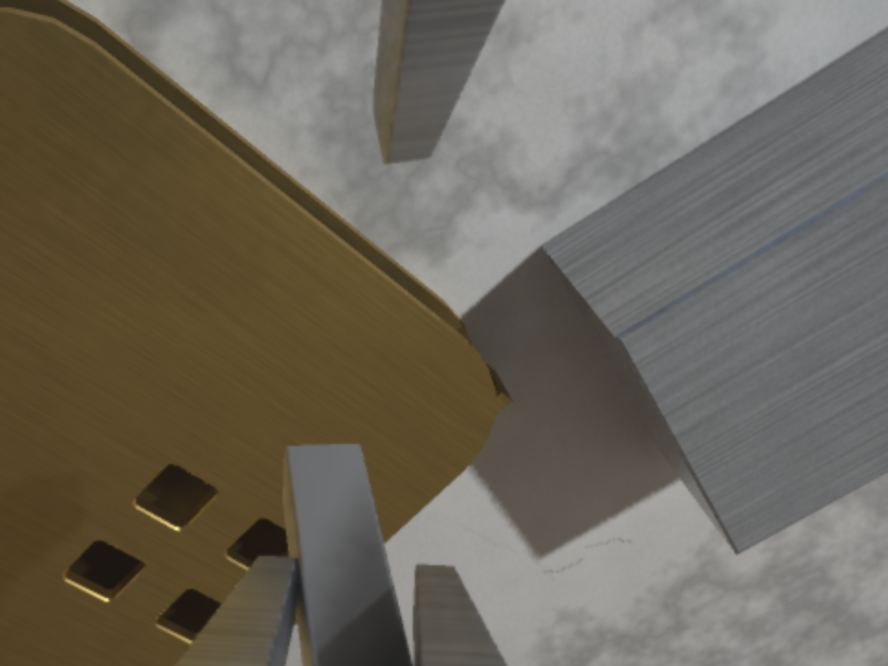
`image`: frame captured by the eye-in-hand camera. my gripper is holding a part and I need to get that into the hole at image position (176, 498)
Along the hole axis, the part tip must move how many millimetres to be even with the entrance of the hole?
42 mm
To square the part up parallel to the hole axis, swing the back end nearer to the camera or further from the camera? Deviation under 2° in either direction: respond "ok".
ok
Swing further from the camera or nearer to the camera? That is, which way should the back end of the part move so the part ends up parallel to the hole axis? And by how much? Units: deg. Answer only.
1° nearer
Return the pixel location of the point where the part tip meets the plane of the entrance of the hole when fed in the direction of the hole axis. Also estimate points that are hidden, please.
x=279, y=312
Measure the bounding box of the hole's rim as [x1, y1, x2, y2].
[132, 463, 219, 531]
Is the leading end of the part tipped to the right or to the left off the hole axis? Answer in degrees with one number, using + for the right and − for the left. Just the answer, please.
3
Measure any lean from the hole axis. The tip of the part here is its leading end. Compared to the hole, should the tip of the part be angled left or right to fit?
Left.
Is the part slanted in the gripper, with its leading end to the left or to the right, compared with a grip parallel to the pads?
Left
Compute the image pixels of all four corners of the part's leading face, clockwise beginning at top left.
x=284, y=445, x=361, y=443, x=356, y=502, x=282, y=505
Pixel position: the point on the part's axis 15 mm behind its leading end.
x=336, y=561
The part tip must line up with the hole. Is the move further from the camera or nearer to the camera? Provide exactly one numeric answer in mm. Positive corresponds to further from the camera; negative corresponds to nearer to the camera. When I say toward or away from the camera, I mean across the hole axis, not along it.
33
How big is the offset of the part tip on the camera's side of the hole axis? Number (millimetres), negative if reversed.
33
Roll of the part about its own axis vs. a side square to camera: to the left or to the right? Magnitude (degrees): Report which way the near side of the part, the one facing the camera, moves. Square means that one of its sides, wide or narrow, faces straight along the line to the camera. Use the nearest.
10° right
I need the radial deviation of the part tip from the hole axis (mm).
39
